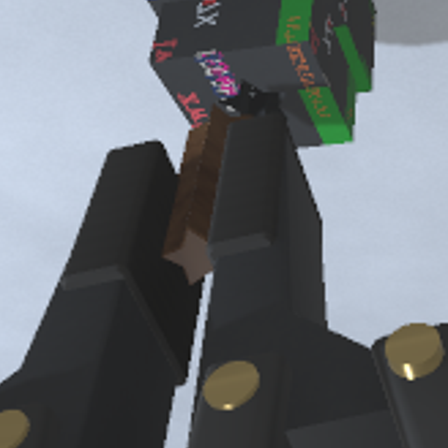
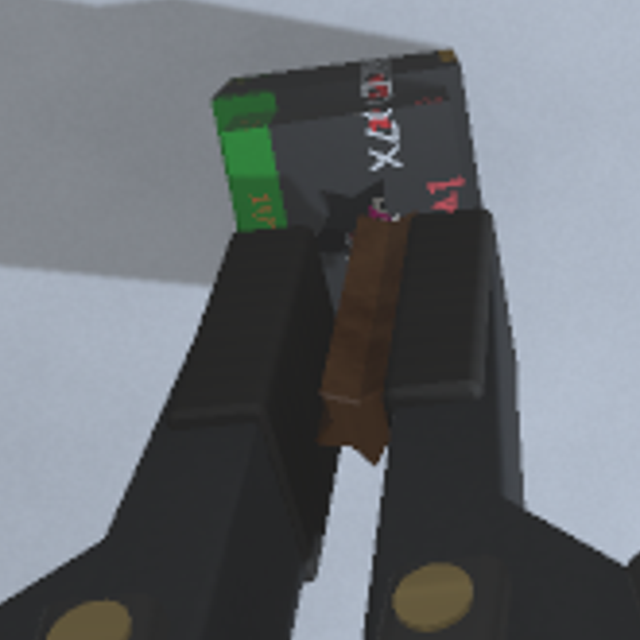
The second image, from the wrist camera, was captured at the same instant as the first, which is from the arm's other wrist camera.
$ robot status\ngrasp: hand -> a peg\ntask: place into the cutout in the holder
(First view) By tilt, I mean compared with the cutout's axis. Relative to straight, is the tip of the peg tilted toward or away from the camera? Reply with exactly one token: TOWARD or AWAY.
AWAY
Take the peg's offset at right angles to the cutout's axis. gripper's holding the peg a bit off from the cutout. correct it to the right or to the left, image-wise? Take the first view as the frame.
to the right
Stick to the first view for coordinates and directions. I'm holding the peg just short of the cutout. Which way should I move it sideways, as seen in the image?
Right.
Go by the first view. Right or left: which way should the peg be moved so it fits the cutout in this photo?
right
